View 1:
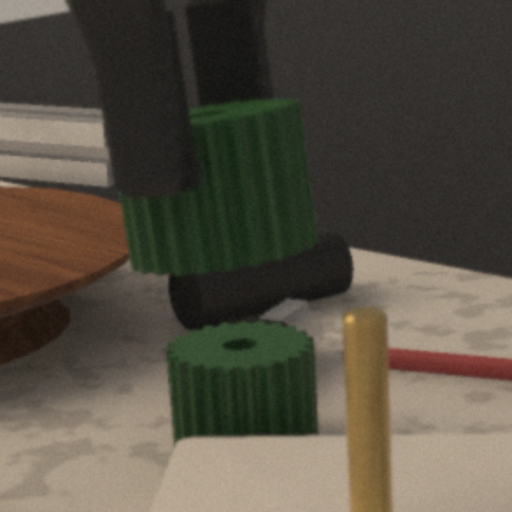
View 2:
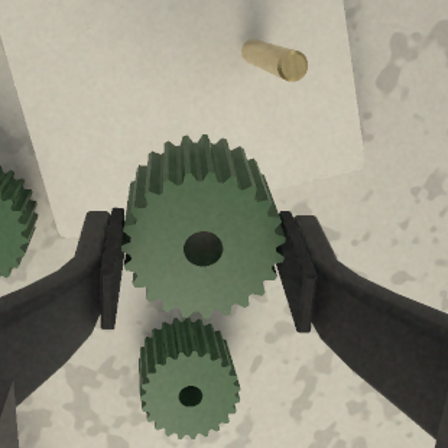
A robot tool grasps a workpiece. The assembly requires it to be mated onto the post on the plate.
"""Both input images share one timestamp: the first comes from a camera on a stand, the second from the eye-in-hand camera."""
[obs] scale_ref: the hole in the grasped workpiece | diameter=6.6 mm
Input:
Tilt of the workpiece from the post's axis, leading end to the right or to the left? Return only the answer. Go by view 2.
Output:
right

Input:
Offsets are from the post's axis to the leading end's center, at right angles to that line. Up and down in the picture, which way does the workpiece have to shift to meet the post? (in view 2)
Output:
Up

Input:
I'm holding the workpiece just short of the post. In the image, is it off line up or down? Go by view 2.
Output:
down

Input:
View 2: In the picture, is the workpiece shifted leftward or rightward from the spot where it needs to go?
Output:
It's shifted leftward.

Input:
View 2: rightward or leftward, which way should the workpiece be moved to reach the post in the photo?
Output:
rightward

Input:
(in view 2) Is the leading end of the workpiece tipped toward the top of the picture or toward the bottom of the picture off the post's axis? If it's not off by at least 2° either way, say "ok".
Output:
up

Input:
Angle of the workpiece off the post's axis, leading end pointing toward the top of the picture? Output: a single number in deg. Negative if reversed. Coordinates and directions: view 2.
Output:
6.4

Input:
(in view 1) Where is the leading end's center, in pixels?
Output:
[224, 253]

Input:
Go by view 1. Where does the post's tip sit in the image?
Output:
[364, 312]

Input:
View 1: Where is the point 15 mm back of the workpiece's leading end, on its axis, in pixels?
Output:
[209, 150]

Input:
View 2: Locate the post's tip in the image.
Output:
[293, 66]

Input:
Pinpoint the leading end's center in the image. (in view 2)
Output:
[198, 201]

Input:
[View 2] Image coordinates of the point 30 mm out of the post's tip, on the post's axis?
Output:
[343, 85]

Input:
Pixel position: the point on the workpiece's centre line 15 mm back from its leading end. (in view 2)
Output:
[201, 235]

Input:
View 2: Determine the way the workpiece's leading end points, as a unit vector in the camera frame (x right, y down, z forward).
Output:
[-0.01, -0.39, 0.92]

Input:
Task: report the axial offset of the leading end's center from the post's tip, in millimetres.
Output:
1.9

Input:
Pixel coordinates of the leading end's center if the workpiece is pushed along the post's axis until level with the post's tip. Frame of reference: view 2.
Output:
[197, 198]

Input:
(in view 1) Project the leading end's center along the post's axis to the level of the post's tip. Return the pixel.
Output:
[225, 266]

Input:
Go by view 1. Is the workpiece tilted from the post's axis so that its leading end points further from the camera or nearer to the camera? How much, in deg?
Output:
5.5° nearer
